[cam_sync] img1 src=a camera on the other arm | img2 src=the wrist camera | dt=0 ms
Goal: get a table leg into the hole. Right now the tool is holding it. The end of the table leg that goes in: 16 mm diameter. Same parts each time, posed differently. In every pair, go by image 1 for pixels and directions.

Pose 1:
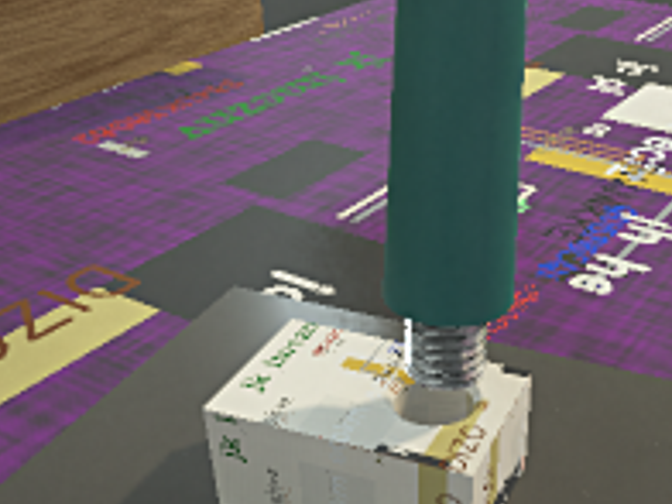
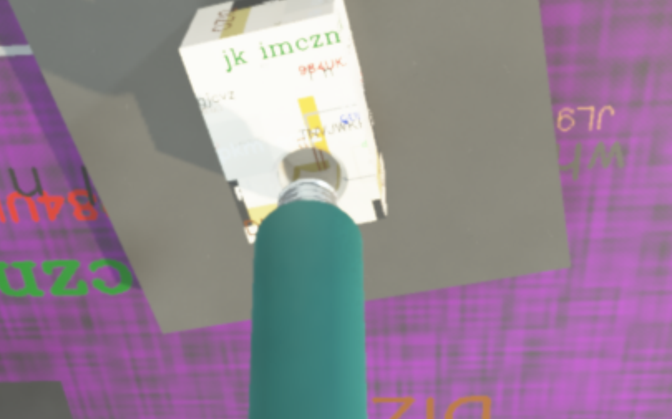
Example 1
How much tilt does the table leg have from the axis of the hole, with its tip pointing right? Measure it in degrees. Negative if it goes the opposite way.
-2
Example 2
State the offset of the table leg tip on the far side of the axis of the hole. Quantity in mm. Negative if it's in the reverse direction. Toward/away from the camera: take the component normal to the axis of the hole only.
-1.5
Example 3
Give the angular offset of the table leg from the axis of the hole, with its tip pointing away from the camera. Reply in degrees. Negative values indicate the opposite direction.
-2
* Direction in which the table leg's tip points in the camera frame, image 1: [-0.06, 0.83, 0.55]
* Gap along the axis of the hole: 7.4 mm

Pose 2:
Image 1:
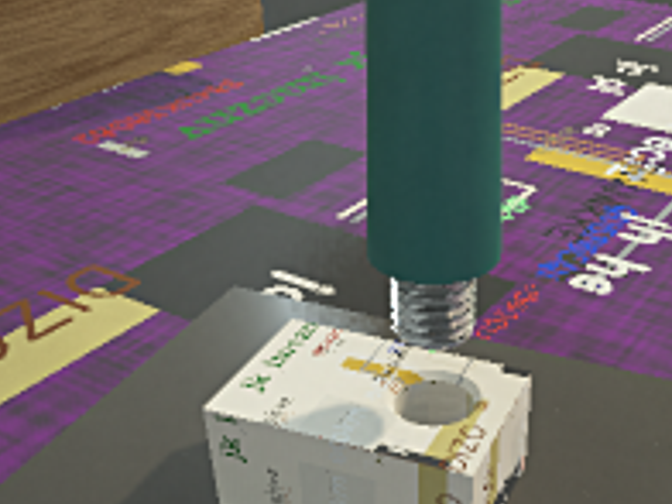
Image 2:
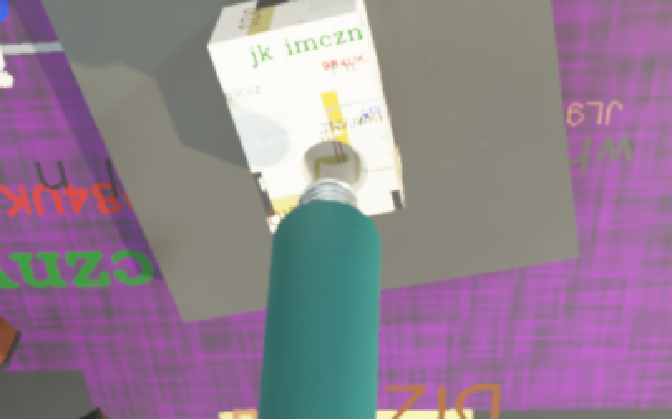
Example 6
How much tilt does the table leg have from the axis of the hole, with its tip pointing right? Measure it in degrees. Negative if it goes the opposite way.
0
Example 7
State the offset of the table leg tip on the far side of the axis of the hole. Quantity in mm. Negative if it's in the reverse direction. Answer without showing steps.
0.0
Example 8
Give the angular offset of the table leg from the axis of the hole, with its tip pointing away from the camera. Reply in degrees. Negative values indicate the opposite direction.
0
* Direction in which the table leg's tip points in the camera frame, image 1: [-0.03, 0.81, 0.59]
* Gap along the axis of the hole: 16.1 mm
